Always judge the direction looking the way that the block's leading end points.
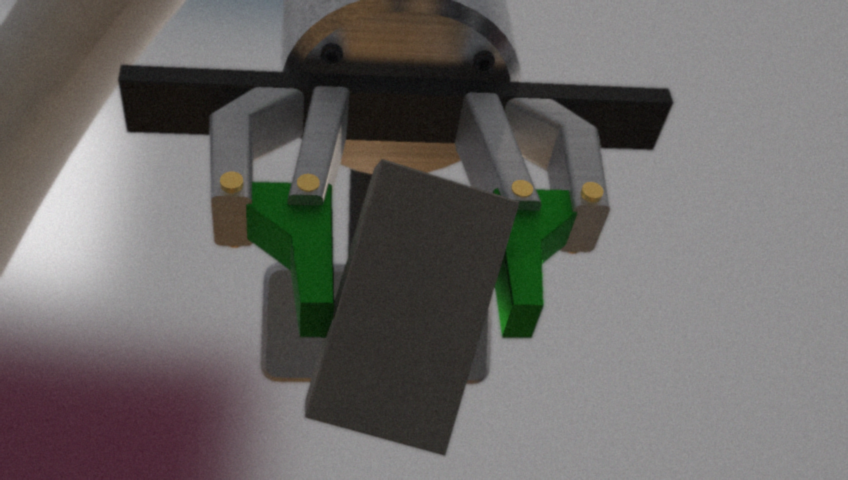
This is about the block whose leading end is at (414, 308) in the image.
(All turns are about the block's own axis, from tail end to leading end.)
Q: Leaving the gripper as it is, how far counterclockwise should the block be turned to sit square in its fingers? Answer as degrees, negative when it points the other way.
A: -16
